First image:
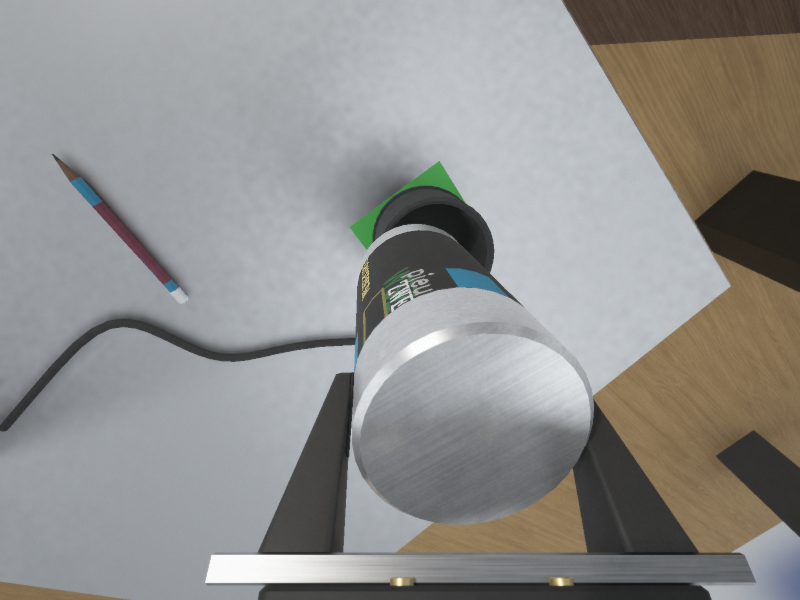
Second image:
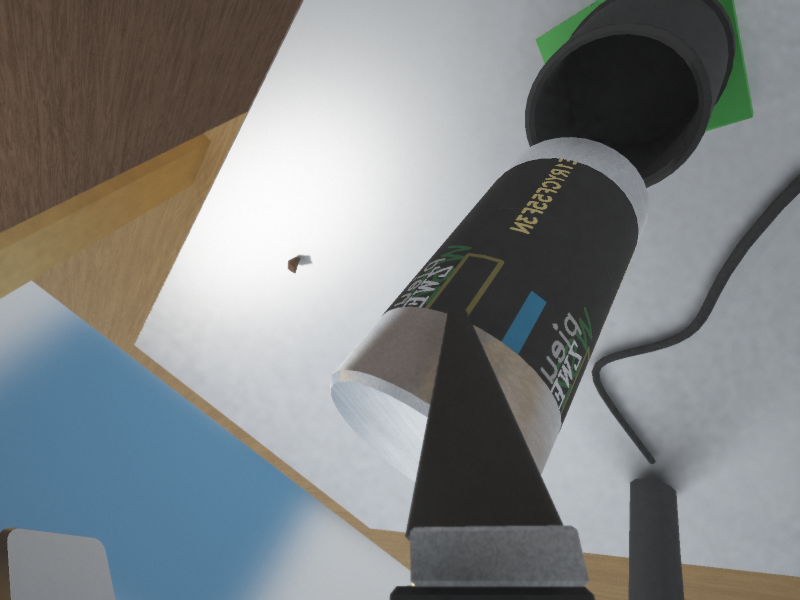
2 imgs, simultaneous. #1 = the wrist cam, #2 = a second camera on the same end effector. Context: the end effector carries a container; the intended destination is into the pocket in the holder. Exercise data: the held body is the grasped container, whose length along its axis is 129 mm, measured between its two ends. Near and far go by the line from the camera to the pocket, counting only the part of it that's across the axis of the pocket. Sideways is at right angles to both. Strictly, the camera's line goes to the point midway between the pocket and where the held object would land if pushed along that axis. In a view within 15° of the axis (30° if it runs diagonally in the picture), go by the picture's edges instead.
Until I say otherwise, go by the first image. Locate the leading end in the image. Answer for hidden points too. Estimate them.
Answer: [414, 279]

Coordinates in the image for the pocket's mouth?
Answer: [436, 257]

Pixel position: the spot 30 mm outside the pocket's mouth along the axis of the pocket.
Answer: [445, 270]

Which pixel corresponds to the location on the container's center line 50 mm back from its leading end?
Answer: [428, 315]

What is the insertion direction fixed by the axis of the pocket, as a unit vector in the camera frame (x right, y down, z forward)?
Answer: [-0.08, -0.36, 0.93]

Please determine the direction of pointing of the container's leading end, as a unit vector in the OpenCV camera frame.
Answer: [-0.09, -0.36, 0.93]

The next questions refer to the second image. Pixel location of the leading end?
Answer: [568, 204]

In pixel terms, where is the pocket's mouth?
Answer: [605, 121]

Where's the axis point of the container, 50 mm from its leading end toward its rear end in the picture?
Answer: [524, 274]

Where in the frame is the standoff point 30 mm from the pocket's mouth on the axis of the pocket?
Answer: [585, 152]

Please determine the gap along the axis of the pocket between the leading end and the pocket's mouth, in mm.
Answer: 40.6 mm

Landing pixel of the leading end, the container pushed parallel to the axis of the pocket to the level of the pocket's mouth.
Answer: [595, 160]

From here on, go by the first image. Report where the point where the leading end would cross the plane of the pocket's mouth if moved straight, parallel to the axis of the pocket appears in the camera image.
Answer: [406, 260]

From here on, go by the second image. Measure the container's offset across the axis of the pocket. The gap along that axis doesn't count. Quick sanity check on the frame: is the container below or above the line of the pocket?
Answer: Below
